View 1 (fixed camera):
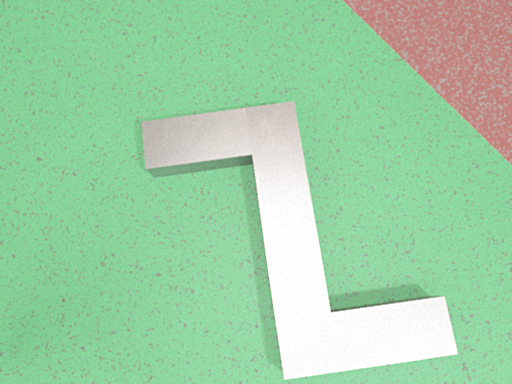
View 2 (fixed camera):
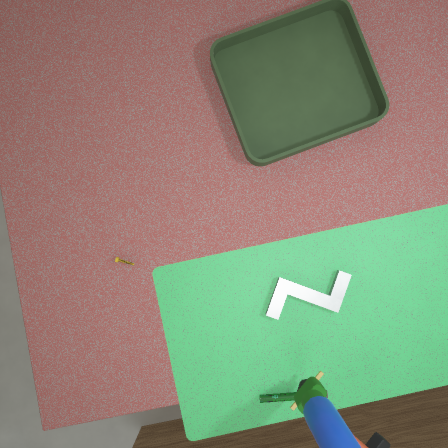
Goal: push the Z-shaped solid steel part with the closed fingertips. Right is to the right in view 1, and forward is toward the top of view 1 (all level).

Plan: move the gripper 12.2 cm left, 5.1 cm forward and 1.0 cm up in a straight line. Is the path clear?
Yes
